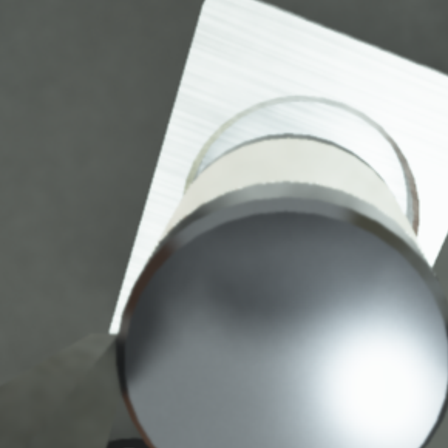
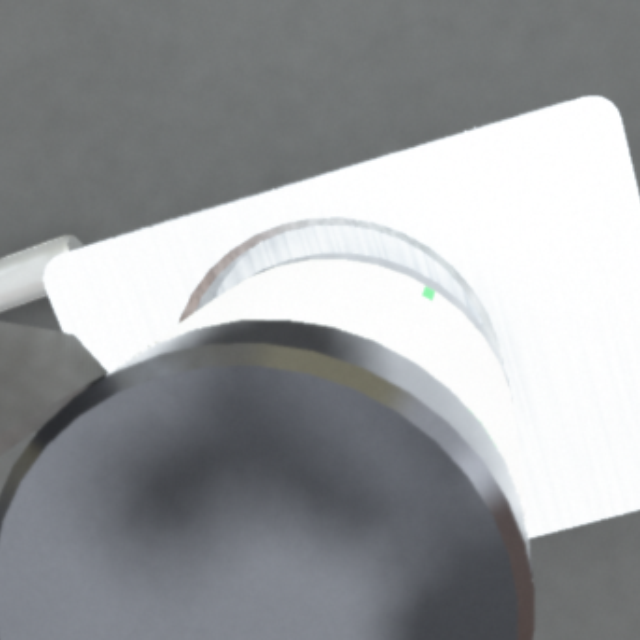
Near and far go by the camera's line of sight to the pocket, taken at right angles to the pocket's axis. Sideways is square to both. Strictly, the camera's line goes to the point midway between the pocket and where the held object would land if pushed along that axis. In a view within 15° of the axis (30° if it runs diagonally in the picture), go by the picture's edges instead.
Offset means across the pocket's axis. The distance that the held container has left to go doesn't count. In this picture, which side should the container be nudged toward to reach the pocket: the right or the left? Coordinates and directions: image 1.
It should be nudged toward the right.
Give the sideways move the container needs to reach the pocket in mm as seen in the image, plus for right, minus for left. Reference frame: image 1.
+3.3 mm
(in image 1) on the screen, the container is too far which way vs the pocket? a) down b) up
a
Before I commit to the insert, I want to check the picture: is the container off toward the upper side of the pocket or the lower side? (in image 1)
It's off toward the lower side in the picture.
